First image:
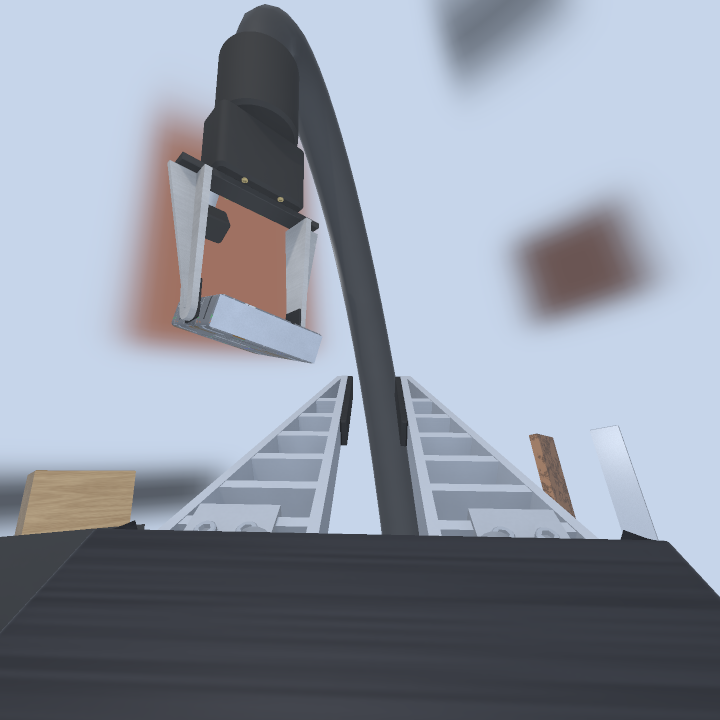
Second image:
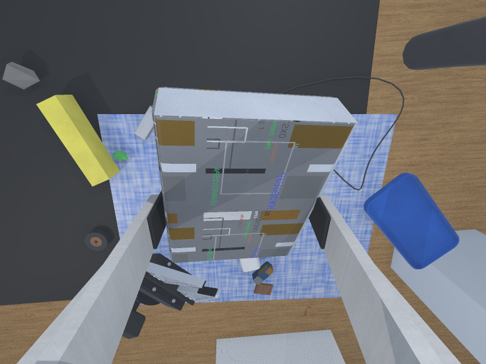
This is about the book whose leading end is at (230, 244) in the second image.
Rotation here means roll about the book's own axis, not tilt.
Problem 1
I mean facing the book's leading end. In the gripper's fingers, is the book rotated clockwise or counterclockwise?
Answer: clockwise
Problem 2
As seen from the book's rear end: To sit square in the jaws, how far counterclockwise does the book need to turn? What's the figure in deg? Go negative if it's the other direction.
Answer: -8
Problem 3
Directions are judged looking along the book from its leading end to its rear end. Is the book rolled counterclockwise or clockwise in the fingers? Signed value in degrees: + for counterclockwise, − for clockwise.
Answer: -8
